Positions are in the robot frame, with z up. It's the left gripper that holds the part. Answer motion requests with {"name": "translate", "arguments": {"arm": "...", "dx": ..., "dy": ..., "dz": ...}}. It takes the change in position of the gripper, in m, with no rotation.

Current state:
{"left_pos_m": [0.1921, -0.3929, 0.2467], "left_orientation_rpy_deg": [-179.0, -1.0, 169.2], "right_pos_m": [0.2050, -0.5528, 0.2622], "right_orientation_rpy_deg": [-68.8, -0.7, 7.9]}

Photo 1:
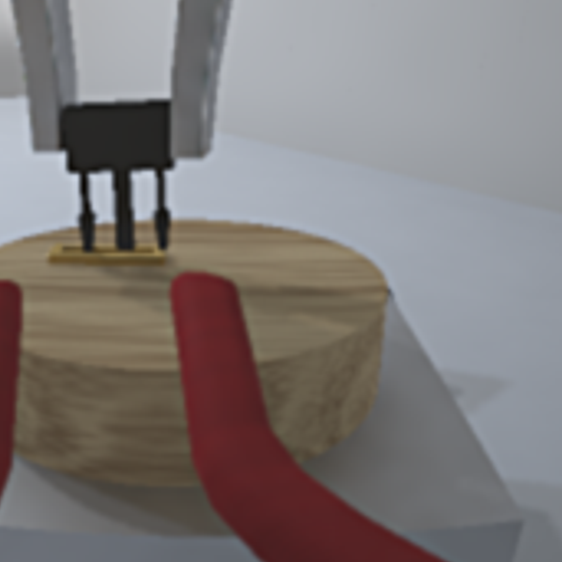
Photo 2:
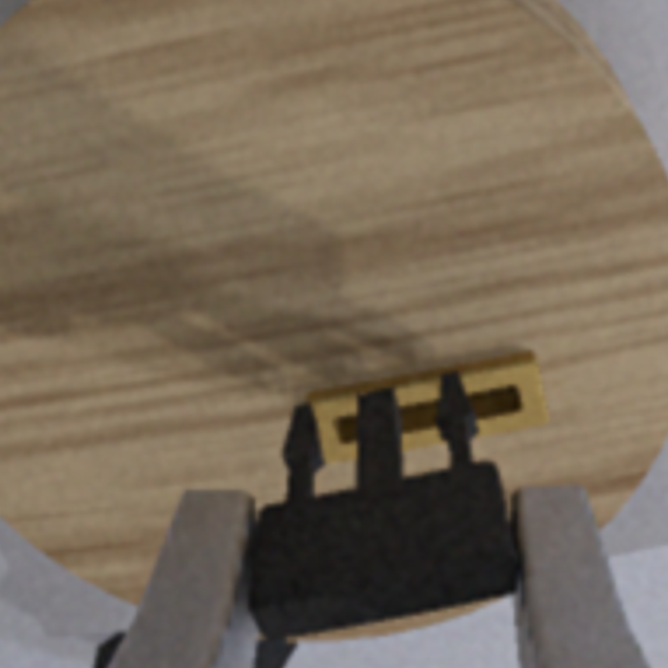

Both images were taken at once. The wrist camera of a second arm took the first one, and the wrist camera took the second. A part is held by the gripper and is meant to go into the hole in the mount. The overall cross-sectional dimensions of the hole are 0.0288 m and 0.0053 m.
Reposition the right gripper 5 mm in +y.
{"name": "translate", "arguments": {"arm": "right", "dx": 0.0000, "dy": 0.0050, "dz": 0.0000}}
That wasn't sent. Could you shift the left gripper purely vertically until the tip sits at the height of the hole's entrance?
{"name": "translate", "arguments": {"arm": "left", "dx": 0.0000, "dy": 0.0000, "dz": -0.0019}}
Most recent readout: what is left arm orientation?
[-179.0, -1.0, 169.2]
